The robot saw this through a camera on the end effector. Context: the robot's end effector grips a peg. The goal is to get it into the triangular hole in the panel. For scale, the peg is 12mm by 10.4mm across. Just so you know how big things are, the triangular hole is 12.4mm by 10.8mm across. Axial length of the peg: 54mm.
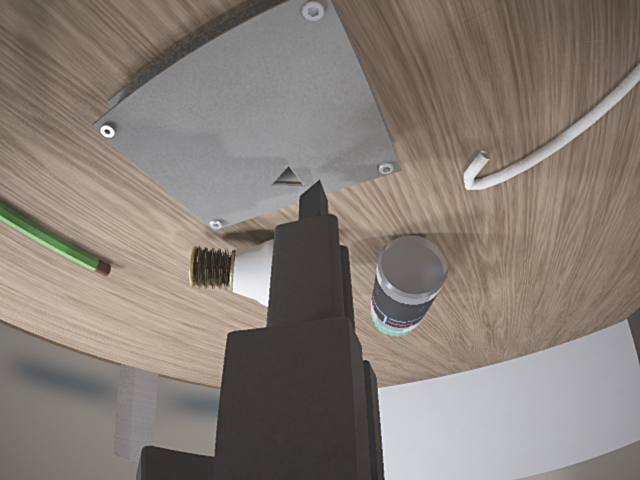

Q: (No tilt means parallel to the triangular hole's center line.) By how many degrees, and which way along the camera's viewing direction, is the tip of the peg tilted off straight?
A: 9° away from the camera

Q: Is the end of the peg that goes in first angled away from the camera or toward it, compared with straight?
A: away

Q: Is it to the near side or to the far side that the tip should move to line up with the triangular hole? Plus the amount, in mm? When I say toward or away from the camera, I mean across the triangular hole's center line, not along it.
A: far side, 1 mm

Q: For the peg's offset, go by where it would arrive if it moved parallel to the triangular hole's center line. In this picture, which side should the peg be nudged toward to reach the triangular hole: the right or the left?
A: It should be nudged toward the left.

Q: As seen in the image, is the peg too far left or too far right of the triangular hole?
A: Too far right

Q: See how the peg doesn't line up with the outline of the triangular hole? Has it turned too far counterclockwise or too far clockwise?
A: clockwise

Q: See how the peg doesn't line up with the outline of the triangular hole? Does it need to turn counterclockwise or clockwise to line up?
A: counterclockwise

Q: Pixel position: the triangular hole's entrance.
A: (288, 179)

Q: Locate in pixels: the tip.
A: (315, 191)

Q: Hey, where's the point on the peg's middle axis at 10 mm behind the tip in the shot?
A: (315, 208)

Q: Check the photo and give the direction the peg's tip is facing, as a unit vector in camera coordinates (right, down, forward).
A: [-0.01, -0.75, 0.66]

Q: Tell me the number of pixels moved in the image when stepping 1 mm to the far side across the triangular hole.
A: 1.6

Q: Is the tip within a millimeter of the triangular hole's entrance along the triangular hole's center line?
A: no

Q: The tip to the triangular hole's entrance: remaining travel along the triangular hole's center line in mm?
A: 8 mm

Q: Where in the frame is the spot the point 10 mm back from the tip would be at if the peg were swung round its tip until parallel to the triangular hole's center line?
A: (316, 211)

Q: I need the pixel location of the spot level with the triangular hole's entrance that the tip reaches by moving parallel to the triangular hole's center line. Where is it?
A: (315, 177)
